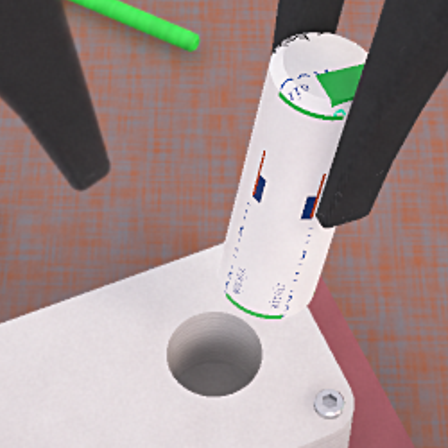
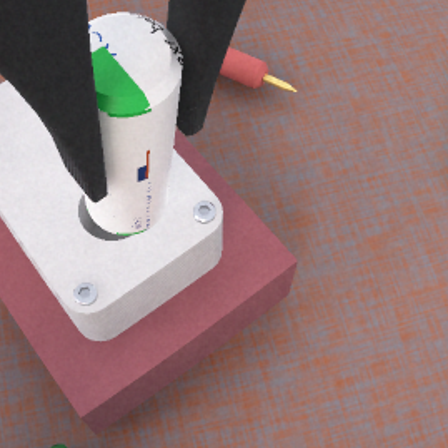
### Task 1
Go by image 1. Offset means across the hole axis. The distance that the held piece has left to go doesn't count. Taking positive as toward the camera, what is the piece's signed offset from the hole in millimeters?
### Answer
-4 mm
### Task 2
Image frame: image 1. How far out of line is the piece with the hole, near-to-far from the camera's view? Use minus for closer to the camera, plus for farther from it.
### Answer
+4 mm
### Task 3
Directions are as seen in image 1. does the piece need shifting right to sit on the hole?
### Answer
no
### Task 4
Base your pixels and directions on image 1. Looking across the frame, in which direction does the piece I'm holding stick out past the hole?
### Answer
To the right.
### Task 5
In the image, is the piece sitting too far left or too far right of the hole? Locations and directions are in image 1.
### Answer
Right
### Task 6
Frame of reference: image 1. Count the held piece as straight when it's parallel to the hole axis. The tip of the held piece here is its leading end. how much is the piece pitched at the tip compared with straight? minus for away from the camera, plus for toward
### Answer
+4°
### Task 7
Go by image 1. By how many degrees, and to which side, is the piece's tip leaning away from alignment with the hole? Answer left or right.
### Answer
8 degrees, left
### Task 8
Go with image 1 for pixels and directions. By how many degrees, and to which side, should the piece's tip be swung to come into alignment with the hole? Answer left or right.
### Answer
8 degrees, right
